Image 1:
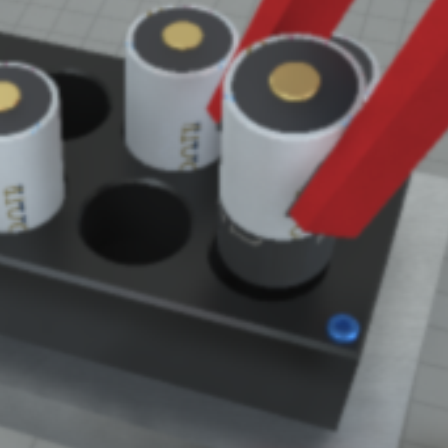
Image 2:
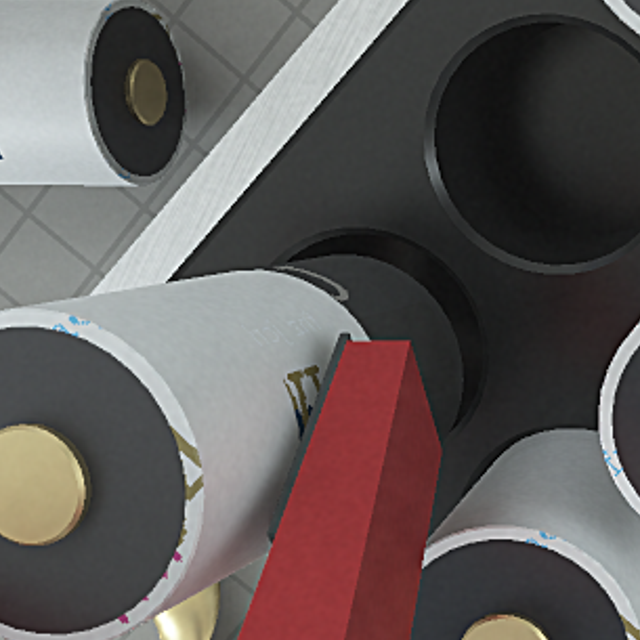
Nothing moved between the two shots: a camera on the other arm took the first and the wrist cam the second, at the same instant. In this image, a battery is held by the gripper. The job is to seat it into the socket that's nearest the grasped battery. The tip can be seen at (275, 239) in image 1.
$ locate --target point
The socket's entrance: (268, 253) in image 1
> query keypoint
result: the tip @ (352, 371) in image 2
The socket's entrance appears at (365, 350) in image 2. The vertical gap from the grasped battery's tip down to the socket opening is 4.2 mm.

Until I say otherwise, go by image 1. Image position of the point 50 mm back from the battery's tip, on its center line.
(294, 84)

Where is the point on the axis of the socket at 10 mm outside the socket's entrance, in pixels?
(273, 224)

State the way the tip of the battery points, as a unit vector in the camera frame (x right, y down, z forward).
[0.11, 0.46, 0.88]

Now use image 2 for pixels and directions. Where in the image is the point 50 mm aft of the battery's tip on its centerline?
(37, 482)

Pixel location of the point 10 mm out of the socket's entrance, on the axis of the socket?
(329, 374)

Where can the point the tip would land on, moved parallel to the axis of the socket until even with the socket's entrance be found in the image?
(366, 361)

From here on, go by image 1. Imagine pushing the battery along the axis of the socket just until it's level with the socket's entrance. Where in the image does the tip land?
(272, 252)

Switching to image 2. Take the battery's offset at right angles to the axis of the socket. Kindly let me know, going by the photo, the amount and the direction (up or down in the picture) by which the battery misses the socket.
Down, 1.3 mm

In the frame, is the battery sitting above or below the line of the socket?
Below

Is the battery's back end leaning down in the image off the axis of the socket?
No

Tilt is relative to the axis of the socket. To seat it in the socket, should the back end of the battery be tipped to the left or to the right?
right

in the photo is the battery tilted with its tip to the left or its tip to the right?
right
